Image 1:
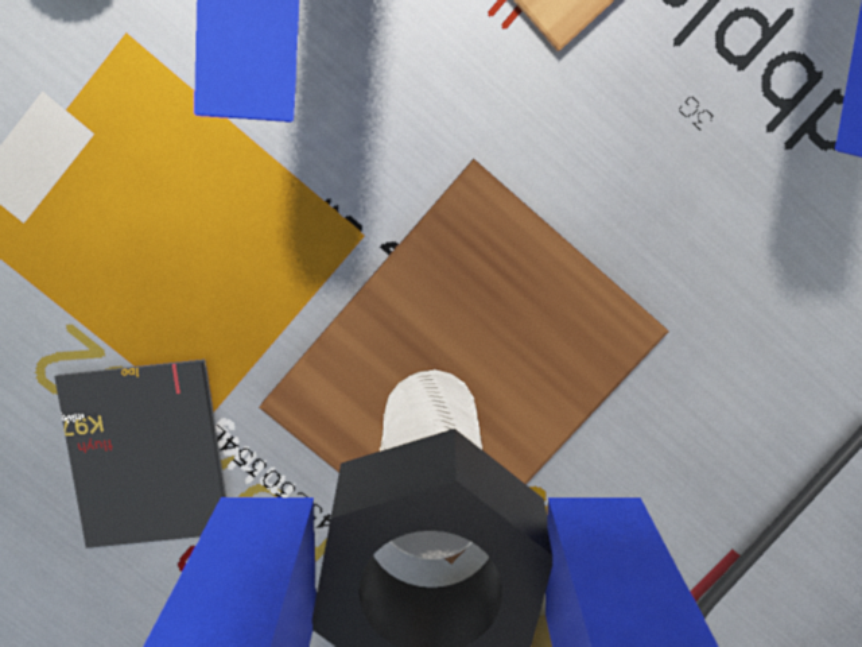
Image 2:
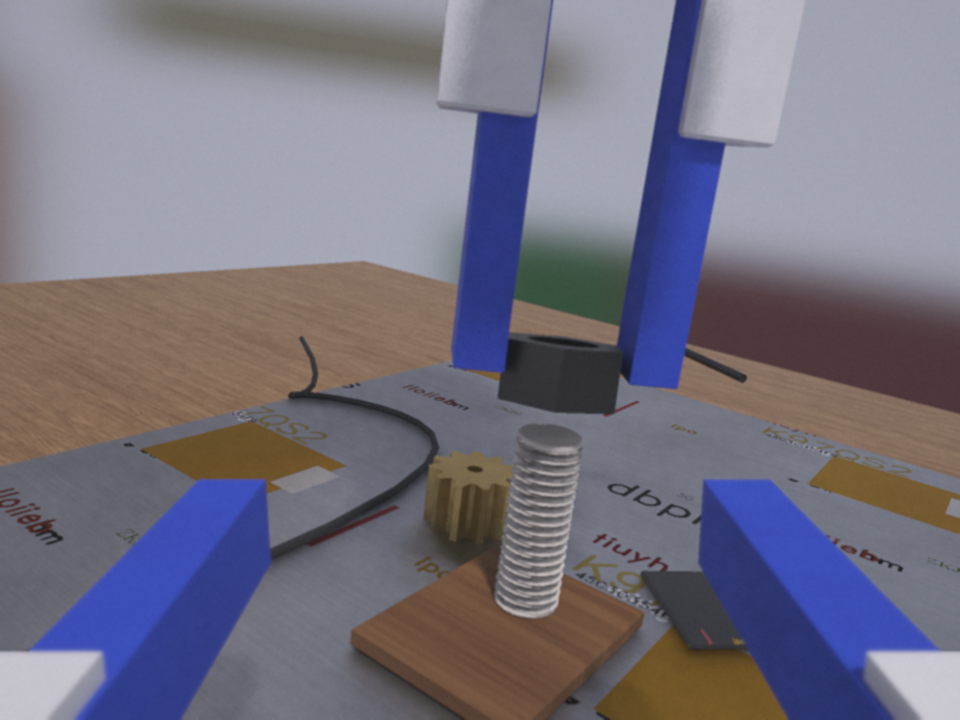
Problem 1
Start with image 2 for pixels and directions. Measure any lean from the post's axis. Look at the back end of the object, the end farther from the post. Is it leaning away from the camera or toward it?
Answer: Away
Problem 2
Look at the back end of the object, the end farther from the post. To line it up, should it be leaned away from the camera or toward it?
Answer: Toward it
